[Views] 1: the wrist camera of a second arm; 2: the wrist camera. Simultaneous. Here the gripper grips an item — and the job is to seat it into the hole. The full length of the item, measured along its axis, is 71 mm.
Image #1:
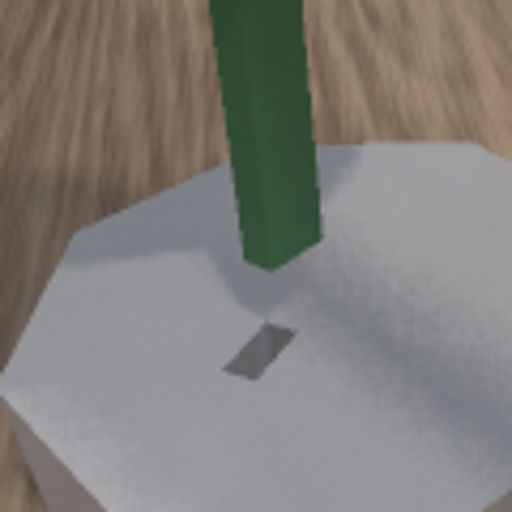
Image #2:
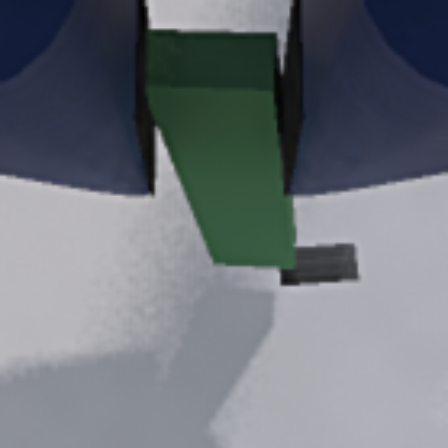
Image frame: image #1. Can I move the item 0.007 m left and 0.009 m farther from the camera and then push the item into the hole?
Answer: Not yet. That move goes the wrong way. Tilt the item's top 3° left and 4° closer to the camera, pivoting on its leading end. Twist it 10° counterclockwise, as seen from its top. Move the item 0.007 m left and 0.009 m closer to the camera. Then slide it straight in.
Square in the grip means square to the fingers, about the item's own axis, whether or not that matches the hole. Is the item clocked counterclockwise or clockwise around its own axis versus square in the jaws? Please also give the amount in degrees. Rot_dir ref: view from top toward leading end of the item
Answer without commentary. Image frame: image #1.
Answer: clockwise, 5°
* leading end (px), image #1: (284, 250)
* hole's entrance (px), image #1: (260, 351)
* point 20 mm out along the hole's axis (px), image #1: (240, 257)
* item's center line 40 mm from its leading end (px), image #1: (258, 20)
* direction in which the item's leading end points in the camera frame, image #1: [0.01, 0.79, 0.61]
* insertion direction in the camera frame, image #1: [0.05, 0.73, 0.68]
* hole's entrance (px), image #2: (318, 264)
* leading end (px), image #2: (255, 248)
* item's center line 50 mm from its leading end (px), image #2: (227, 136)
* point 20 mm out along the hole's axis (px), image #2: (329, 231)
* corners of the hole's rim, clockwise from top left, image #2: (277, 248), (354, 242), (359, 280), (280, 286)
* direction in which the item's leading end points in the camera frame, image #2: [0.10, 0.26, 0.96]
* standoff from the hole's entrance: 0.014 m
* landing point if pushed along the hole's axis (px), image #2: (252, 270)
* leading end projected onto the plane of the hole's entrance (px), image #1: (295, 311)
